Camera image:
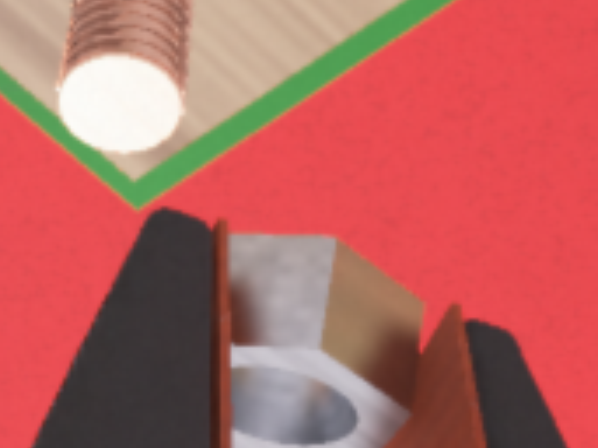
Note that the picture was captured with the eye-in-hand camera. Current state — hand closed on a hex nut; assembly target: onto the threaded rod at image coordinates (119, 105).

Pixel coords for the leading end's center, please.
[296, 293]

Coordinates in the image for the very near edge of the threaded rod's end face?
[122, 55]

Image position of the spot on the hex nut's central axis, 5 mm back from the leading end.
[285, 358]

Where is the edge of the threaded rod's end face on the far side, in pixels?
[117, 153]

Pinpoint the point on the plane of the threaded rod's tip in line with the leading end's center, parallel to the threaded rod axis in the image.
[298, 168]

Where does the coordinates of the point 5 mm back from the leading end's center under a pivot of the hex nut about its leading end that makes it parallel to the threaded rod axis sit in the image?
[295, 347]

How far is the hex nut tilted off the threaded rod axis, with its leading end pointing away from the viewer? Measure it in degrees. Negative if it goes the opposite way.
-16.3

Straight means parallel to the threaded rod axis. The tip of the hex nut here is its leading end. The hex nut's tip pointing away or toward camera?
toward

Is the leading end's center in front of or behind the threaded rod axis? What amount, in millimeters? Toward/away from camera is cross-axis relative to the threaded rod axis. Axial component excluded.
Behind, 4.8 mm

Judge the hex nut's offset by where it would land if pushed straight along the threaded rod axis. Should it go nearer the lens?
Yes

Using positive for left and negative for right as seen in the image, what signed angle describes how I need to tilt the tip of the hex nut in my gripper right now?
6.6°

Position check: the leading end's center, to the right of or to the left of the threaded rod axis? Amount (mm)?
Right, 13.8 mm

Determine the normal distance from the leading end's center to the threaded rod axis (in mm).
14.6 mm
